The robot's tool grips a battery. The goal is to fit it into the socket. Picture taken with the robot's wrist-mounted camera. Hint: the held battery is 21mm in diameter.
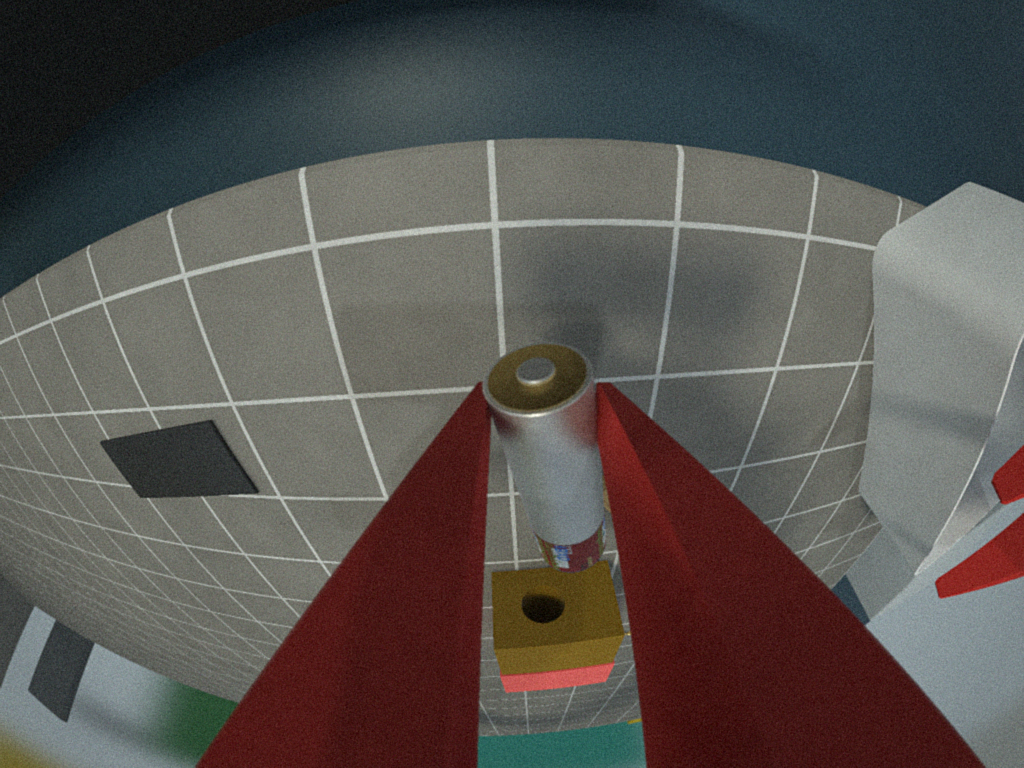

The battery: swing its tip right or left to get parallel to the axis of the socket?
Left
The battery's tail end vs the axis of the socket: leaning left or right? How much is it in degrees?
7.5° left
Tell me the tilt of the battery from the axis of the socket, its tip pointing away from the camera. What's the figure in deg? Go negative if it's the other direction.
8.1
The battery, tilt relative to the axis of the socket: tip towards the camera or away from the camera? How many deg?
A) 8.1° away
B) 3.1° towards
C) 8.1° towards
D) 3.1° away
A
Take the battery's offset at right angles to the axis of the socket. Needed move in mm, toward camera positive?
-17 mm
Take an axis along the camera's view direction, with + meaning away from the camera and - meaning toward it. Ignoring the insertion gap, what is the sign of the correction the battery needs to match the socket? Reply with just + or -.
+
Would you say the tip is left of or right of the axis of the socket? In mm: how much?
11 mm right
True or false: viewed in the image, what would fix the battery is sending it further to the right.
False
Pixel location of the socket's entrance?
(543, 604)
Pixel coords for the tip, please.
(572, 542)
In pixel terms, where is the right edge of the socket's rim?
(565, 604)
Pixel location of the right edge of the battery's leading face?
(605, 540)
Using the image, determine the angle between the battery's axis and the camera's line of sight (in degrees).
26.5
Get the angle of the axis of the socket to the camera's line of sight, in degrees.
25.7
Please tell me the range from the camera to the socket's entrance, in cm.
21.2 cm
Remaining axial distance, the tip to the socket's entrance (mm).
81 mm
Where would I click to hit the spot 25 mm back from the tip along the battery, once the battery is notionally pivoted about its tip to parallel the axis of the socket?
(576, 491)
